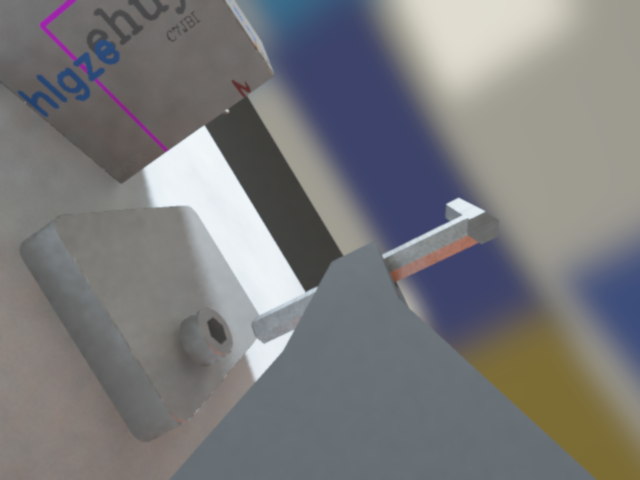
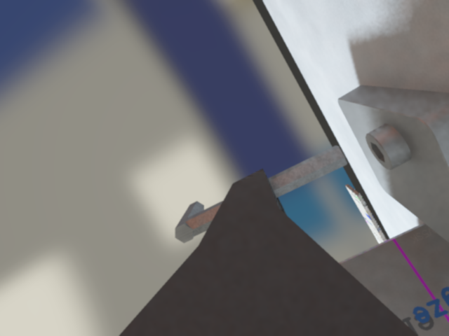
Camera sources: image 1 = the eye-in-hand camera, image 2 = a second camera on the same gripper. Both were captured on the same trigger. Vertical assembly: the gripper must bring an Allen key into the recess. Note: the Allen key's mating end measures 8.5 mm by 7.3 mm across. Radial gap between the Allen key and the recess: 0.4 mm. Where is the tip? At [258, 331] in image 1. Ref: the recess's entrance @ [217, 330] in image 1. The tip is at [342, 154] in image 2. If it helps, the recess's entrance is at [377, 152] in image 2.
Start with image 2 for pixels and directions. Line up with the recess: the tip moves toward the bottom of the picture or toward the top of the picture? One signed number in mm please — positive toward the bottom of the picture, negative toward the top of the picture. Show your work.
Tip at [342, 154], recess at [377, 152]
Gap along the axis ≈ 11.4 mm
Pushed straight in, it lands at [371, 138]
Its miss has a component of 15.2 px toward the top of the picture
Scale that way ≈ 2.76 px/mm
Offset = 15.2 / 2.76 = 5.5 mm
So: +5.5
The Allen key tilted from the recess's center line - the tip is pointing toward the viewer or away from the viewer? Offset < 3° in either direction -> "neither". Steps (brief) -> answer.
Tip at [342, 154]
50 mm back along its center line: [225, 210]
If it were straight, that would be at [229, 216]
The difference has a component of 0.9 px toward the viewer
At about 0.66 px/mm, that's 0.9 / 0.66 = 1.4 mm
Its rear end leans asin(1.4 / 50) = 2° that way, so its tip points away from the viewer
So: neither
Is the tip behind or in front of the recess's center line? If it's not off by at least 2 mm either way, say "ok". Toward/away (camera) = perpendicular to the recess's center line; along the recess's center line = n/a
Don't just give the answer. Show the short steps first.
Image 2: tip at [342, 154], recess at [377, 152]
Image 1: tip at [258, 331], recess at [217, 330]
Let g be the gap along the axis, d the offset away from image 2's camera, and s the offset downward in image 2
s ≈ -5.5 mm
In image 2 it looks 10.3 mm out along the axis: 0.97 g + 0.24 d + 0.01 s = 10.3
In image 1 it looks 6.2 mm across the axis (down is positive): -0.5 d - 0.87 s = 6.2
Solving: g = 11.4 mm, d = -2.8 mm
So: In front
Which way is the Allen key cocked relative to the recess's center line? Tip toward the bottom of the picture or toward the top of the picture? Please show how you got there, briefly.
Tip at [342, 154]
50 mm back along its center line: [225, 210]
If it were straight, that would be at [229, 216]
The difference has a component of 7.0 px toward the top of the picture
At about 2.47 px/mm, that's 7.0 / 2.47 = 2.8 mm
Its rear end leans asin(2.8 / 50) = 3° that way, so its tip points toward the bottom of the picture
So: Down
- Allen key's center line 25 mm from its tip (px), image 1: [332, 295]
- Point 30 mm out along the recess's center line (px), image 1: [300, 282]
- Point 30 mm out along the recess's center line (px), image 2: [305, 191]
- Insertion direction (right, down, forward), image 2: [0.84, -0.50, -0.21]
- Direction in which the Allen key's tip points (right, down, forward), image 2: [0.87, -0.45, -0.19]
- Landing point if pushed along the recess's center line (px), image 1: [227, 348]
